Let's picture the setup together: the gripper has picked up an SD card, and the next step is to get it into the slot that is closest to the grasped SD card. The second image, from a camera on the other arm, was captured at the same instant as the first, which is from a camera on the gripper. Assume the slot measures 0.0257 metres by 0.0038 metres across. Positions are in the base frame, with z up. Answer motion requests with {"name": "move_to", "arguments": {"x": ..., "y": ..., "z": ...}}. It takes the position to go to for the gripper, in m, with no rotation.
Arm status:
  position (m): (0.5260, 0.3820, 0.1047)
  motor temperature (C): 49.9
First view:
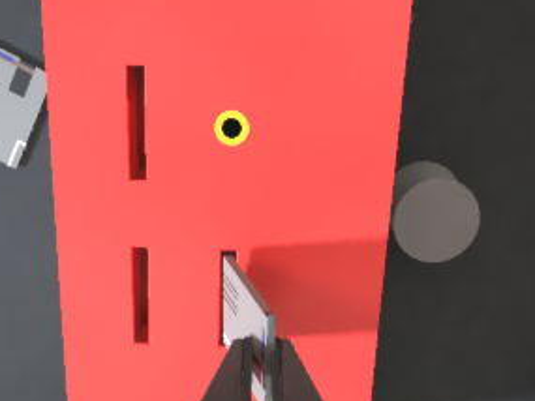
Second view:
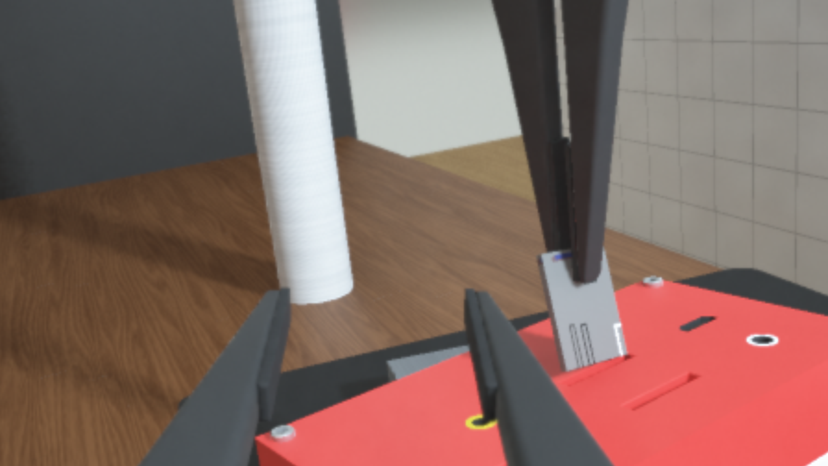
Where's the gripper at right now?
(0.5260, 0.3820, 0.1047)
